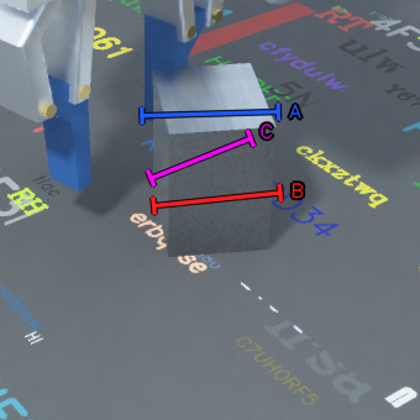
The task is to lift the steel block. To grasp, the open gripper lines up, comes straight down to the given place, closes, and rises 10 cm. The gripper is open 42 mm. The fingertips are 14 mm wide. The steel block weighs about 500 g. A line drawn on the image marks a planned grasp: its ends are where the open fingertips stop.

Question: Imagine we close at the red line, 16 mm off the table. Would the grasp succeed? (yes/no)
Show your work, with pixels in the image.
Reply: Open fingertips: (153, 205) and (280, 192)
Way in: clear.
The fingers overlap it by 31 mm from their tips.
Width at the pads: 33 mm
Once gripped, the pads press on it head-on.
Weight: about 500 g
Center of mass: (210, 158), 13 mm horizontally from the middle of where it's gripped
The pads can hold that.
Answer: yes
